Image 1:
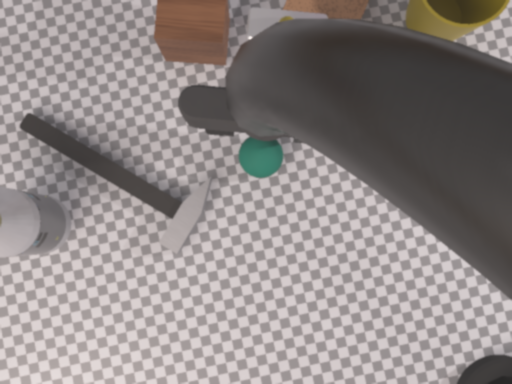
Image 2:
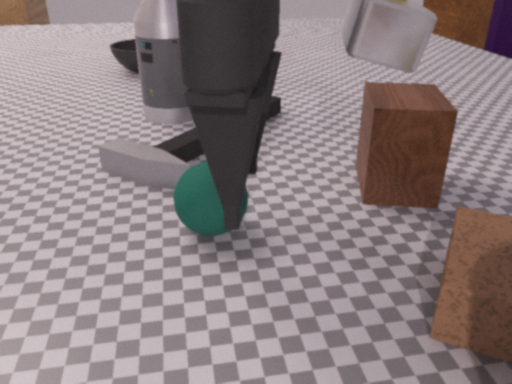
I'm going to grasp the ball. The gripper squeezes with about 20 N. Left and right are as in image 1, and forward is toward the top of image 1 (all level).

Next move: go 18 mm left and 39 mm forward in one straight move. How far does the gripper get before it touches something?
All the way
